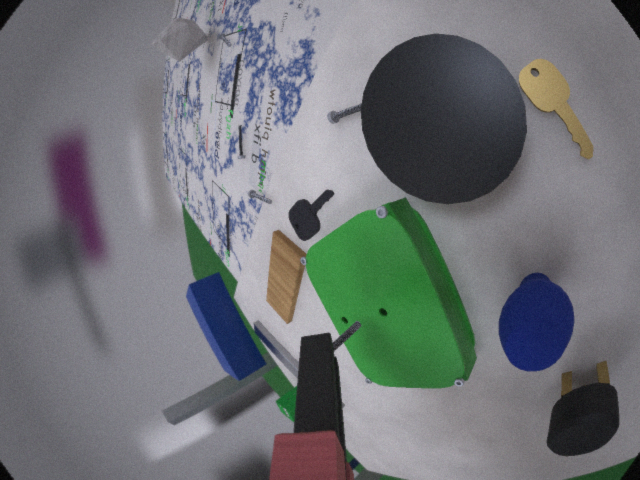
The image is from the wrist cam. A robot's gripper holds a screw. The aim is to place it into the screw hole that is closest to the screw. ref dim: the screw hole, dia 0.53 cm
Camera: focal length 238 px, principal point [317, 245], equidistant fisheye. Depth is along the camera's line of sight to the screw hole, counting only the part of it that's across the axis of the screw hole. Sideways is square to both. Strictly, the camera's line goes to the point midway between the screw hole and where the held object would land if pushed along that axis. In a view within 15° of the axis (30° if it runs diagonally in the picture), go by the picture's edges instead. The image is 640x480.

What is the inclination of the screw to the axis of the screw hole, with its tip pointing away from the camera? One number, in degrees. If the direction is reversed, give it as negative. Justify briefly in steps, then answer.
If it were straight, the screw would be seen about 52° from end-on
It's seen about 56° from end-on
Its tail end leans 56 - 52 = 4° further from the camera, so its tip points nearer to the camera
Answer: -4
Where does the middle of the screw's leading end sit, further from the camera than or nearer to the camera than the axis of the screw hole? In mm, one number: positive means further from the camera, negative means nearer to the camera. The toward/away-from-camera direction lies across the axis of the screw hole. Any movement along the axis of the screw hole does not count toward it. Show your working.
Tip at [358, 323], screw hole at [382, 313]
Gap along the axis ≈ 11.5 mm
Pushed straight in, it lands at [371, 312]
Its miss has a component of 7.9 px further from the camera
Scale that way ≈ 1.27 px/mm
Offset = 7.9 / 1.27 = 6.2 mm
Answer: 6.2
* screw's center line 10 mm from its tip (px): [346, 335]
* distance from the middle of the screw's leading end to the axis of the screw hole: 7.5 mm
